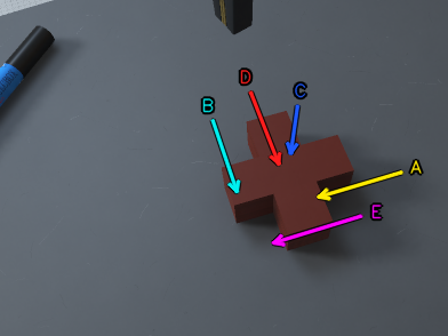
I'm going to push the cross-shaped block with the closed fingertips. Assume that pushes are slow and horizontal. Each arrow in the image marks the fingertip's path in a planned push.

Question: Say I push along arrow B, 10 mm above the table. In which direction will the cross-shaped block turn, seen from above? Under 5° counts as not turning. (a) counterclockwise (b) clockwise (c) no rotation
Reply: a
